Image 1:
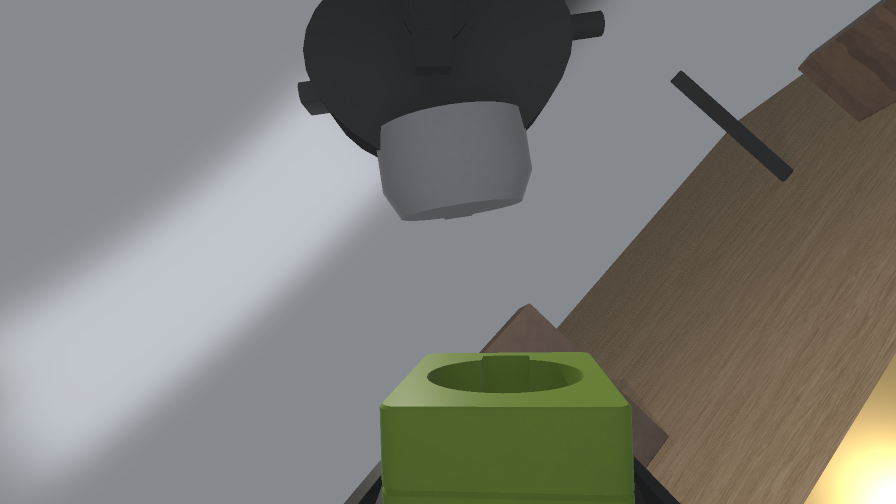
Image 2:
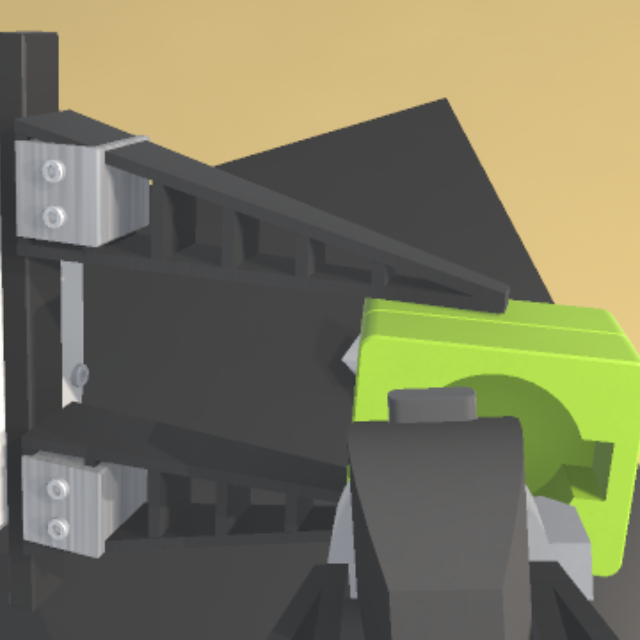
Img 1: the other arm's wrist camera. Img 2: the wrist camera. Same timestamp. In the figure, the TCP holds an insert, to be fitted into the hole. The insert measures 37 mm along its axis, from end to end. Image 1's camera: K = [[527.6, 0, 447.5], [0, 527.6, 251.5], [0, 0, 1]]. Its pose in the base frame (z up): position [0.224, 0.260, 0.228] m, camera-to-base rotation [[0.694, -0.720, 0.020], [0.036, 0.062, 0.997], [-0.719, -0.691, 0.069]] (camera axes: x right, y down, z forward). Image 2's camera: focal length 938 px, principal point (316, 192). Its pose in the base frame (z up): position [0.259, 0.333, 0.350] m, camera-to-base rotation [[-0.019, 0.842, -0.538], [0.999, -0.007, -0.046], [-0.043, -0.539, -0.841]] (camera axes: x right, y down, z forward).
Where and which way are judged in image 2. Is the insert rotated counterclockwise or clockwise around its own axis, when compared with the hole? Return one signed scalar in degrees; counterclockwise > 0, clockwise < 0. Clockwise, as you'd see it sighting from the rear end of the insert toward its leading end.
8.6
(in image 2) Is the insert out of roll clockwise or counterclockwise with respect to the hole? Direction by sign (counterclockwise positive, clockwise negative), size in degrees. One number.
8.6
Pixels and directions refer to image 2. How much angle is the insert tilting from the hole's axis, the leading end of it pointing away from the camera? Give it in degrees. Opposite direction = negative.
6.9
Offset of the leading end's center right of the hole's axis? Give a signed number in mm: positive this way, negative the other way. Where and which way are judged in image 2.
-8
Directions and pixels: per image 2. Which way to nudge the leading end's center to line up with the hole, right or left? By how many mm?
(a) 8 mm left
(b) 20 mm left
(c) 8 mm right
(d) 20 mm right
c
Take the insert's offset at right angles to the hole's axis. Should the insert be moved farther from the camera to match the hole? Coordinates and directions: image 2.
Yes
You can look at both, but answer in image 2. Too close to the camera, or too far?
Too close.
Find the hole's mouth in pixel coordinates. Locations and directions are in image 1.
(504, 373)
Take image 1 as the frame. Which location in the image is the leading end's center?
(461, 210)
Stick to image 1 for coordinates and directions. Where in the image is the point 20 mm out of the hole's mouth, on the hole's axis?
(500, 256)
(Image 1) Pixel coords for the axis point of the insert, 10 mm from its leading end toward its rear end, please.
(451, 146)
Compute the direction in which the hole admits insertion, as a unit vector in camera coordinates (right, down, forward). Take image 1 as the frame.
[0.03, 1.00, -0.02]
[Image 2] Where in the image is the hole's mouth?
(491, 459)
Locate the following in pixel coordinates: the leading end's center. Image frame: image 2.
(435, 519)
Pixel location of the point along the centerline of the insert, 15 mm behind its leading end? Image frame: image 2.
(440, 583)
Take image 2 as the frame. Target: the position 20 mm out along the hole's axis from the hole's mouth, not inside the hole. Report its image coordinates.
(506, 536)
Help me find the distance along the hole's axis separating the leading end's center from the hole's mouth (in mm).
27
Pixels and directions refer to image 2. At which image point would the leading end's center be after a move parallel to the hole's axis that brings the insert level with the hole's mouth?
(429, 417)
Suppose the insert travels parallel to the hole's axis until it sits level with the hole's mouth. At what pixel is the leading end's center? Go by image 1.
(467, 387)
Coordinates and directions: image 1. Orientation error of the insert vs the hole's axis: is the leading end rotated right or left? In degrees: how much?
7.0 degrees right
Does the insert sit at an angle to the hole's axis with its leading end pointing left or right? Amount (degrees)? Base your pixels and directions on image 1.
7.0 degrees right
